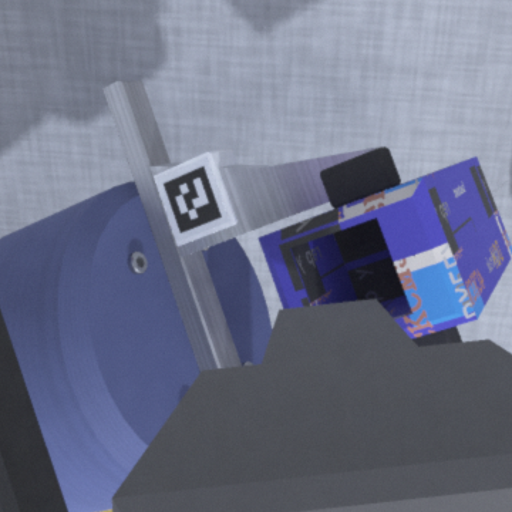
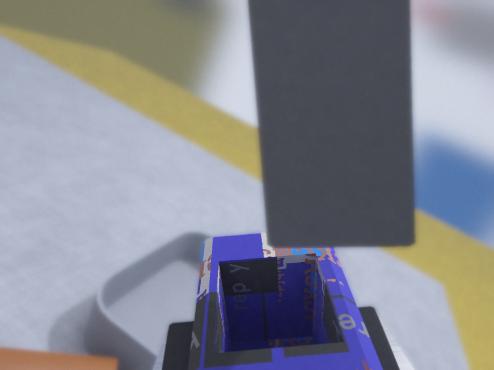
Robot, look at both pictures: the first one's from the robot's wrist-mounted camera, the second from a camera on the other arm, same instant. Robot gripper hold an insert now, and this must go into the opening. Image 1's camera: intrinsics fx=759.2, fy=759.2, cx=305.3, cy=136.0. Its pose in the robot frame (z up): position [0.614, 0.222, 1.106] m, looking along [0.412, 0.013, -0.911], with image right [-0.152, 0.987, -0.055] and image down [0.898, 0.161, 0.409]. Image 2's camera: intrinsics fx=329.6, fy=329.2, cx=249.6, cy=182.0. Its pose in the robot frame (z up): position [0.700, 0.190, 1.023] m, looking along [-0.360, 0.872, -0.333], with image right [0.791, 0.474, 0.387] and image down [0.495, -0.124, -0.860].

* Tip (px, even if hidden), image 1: (332, 353)
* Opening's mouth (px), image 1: (349, 280)
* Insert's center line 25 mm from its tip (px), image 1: (339, 386)
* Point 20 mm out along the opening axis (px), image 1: (311, 306)
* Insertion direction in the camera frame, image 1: [0.35, -0.03, 0.93]
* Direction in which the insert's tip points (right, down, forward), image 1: [0.00, 0.11, 0.99]
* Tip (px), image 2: (336, 229)
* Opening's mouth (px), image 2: (272, 295)
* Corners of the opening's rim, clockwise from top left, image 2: (218, 261), (315, 253), (344, 342), (213, 353)
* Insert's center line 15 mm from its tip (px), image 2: (330, 116)
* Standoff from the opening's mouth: 14 mm
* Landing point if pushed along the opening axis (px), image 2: (330, 300)
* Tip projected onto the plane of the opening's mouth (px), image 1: (357, 330)

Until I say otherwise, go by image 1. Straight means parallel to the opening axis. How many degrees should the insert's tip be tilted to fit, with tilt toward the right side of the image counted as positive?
20°

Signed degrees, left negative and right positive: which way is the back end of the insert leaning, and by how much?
+20°

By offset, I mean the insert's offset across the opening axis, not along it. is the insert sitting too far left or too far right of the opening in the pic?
too far right

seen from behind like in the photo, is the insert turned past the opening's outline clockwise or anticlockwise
clockwise

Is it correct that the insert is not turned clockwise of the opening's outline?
No

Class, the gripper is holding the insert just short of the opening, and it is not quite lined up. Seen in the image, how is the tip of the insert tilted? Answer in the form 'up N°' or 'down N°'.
down 8°

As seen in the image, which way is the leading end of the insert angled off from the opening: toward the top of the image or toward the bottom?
bottom

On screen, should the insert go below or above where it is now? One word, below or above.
above

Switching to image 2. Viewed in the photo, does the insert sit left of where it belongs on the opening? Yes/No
No

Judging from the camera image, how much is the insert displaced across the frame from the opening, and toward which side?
9 mm toward the right

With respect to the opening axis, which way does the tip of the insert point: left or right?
Right

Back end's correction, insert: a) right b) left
a
